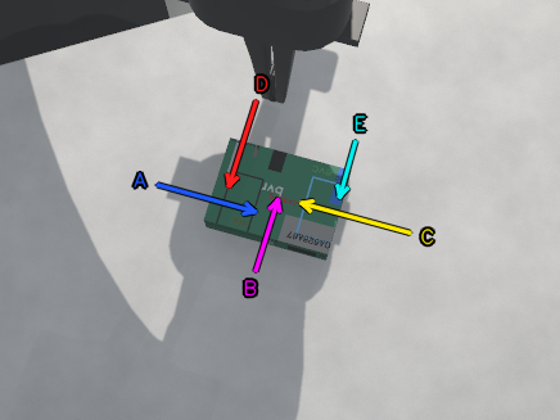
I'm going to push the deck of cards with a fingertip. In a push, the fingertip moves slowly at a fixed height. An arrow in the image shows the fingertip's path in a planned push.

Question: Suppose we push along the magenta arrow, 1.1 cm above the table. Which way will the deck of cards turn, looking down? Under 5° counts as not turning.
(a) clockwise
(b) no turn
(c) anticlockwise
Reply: b

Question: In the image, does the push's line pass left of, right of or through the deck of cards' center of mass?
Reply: Through it

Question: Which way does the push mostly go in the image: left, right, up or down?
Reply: up
